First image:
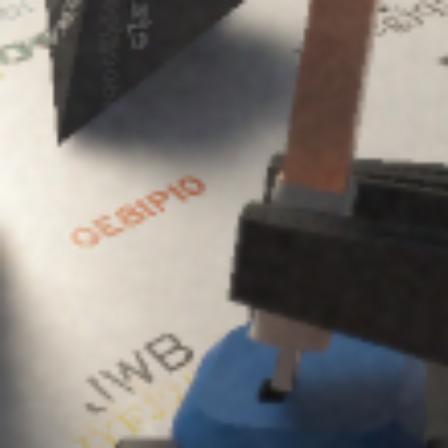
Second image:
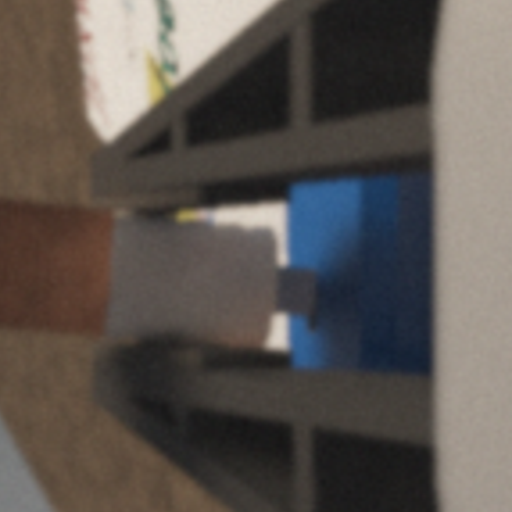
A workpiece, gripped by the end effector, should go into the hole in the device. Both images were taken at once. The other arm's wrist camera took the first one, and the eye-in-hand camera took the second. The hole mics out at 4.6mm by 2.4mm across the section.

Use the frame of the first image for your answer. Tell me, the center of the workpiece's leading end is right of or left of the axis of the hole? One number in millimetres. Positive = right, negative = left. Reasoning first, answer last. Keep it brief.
Tip at (284, 382), hole at (273, 390)
Gap along the axis ≈ 0.4 mm
Pushed straight in, it lands at (284, 386)
Its miss has a component of 11.1 px right
Scale that way ≈ 11.3 px/mm
Offset = 11.1 / 11.3 = 1.0 mm
=> 1.0
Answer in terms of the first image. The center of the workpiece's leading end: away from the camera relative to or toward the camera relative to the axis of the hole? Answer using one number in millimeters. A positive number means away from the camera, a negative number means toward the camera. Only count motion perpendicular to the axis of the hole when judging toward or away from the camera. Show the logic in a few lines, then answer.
The first image: tip at (284, 382), hole at (273, 390)
The second image: tip at (309, 292), hole at (311, 303)
Let g be the gap along the axis, d the offset away from the first image's camera, and s the offset to the right in the first image
s ≈ 1.0 mm
In the first image it looks 0.7 mm out along the axis: 0.9 g + 0.43 d = 0.7
In the second image it looks -0.9 mm across the axis (down is positive): -0.99 d - 0.12 s = -0.9
Solving: g = 0.4 mm, d = 0.8 mm
=> 0.8
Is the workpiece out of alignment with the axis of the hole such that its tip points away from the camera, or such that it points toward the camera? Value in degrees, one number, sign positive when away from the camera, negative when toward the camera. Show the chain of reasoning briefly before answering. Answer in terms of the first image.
If it were straight, the workpiece would be seen about 65° from end-on
It's seen about 69° from end-on
Its back end leans 69 - 65 = 4° away from the camera, so its tip points toward the camera
=> -4
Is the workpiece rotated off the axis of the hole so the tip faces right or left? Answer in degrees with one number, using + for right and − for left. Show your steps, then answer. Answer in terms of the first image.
Tip at (284, 382)
30 mm back along its center line: (338, 52)
If it were straight, that would be at (292, 52)
The difference has a component of 46.9 px right
At about 11.45 px/mm, that's 46.9 / 11.45 = 4.1 mm
Its back end leans asin(4.1 / 30) = 8° that way, so its tip points left
=> -8
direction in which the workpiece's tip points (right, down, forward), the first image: [-0.16, 0.99, 0.02]
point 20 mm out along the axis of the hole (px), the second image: (75, 306)
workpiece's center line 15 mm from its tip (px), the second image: (141, 277)
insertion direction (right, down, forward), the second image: [0.97, -0.02, 0.24]
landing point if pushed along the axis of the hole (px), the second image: (314, 292)
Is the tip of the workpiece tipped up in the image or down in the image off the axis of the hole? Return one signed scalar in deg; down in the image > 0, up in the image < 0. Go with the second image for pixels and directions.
5
